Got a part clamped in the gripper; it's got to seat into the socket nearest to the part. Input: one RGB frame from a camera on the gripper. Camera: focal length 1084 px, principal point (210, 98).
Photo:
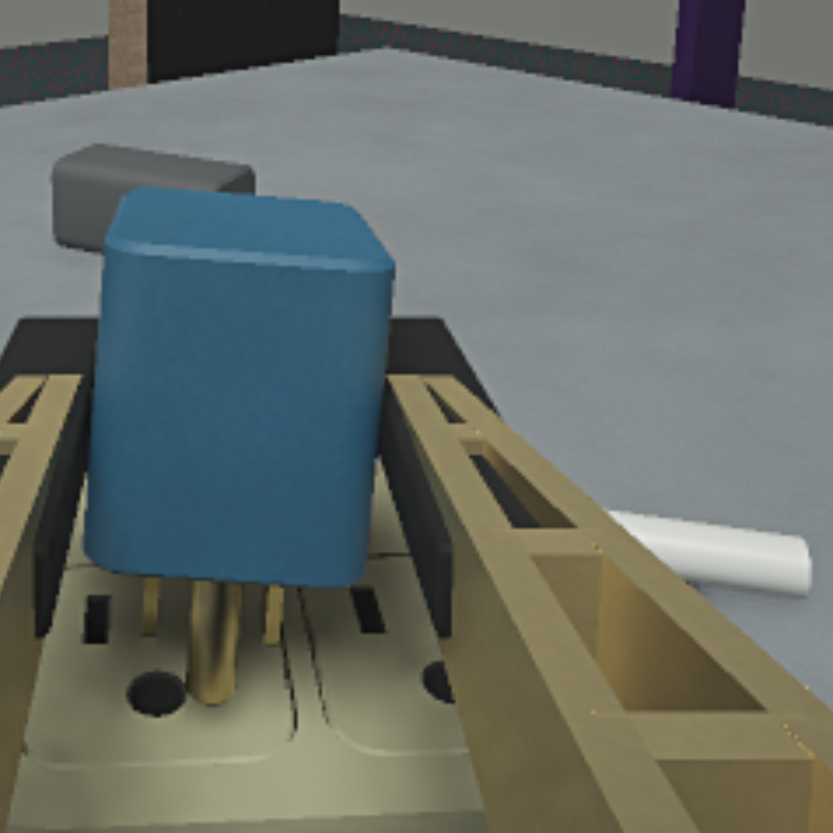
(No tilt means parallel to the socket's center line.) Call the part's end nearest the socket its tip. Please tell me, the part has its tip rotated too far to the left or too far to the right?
Too far to the left.
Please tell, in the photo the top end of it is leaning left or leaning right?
right
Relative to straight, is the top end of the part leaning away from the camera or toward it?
It leans 7.2 degrees away from the camera.
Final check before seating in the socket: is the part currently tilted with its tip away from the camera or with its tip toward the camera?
It is tilted with its tip 7.2° toward the camera.
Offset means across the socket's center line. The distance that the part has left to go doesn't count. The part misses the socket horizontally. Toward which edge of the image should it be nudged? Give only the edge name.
left
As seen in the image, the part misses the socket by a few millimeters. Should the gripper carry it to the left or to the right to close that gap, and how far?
To the left, 5 mm
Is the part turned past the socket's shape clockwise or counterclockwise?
clockwise
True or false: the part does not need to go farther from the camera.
False
